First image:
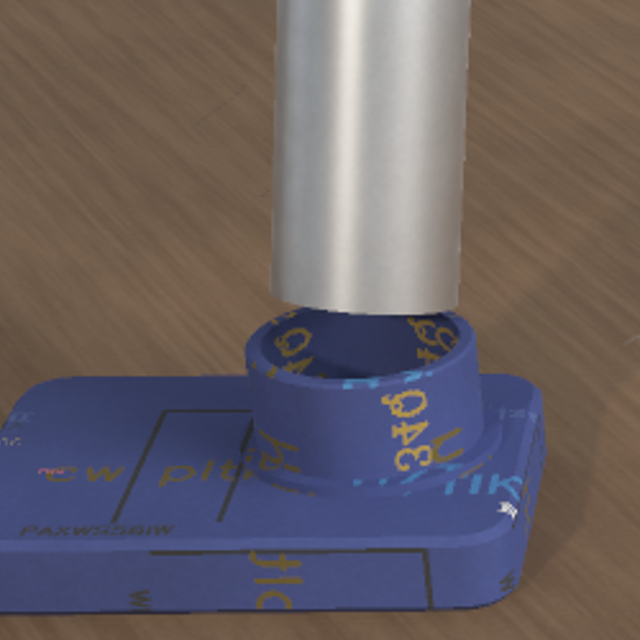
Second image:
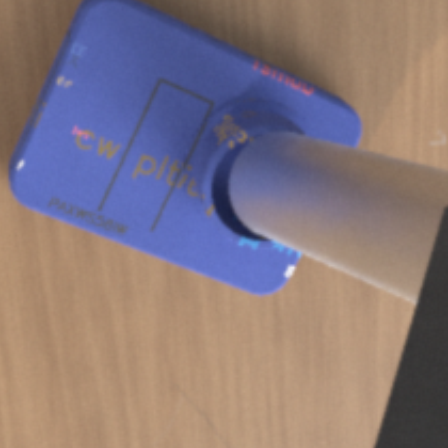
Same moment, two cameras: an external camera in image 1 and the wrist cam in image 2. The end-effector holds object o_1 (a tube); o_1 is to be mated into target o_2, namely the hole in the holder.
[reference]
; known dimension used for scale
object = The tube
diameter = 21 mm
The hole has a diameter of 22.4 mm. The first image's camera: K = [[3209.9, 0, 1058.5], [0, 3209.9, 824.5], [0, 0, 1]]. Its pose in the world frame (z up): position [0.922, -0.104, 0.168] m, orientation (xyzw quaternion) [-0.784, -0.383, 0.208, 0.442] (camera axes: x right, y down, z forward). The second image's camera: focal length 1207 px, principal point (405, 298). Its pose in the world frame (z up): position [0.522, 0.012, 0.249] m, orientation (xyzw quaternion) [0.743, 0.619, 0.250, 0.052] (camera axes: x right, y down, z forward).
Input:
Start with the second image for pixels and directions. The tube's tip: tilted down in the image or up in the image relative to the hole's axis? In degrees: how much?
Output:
9° down

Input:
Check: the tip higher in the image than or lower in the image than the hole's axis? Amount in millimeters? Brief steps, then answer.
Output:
Tip at (279, 184), hole at (266, 188)
Gap along the axis ≈ 4.1 mm
Pushed straight in, it lands at (275, 178)
Its miss has a component of 9.5 px up in the image
Scale that way ≈ 4.77 px/mm
Offset = 9.5 / 4.77 = 2.0 mm
Final answer: 2.0 mm higher

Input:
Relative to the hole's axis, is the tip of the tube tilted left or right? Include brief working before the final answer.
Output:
Tip at (279, 184)
50 mm back along its center line: (401, 226)
If it were straight, that would be at (346, 279)
The difference has a component of 58.8 px right
At about 5.99 px/mm, that's 58.8 / 5.99 = 9.8 mm
Its tail end leans asin(9.8 / 50) = 11° that way, so its tip points left
Final answer: Left

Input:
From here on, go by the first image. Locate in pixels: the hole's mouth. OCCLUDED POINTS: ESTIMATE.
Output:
(360, 339)

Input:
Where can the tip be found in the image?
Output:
(364, 297)

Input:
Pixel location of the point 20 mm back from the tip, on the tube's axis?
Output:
(370, 120)

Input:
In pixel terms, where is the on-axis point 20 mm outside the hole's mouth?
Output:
(341, 171)

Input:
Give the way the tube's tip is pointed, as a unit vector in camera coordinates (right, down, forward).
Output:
[-0.10, 0.95, 0.31]

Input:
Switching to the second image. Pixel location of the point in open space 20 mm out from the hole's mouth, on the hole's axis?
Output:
(289, 221)

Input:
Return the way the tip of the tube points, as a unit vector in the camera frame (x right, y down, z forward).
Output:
[-0.48, -0.22, 0.85]

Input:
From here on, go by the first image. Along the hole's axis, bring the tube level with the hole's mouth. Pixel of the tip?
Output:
(368, 330)

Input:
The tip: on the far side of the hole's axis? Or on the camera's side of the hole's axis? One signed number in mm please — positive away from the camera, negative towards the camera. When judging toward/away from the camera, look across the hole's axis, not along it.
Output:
2.5

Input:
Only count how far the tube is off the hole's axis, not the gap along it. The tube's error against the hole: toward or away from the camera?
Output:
Away
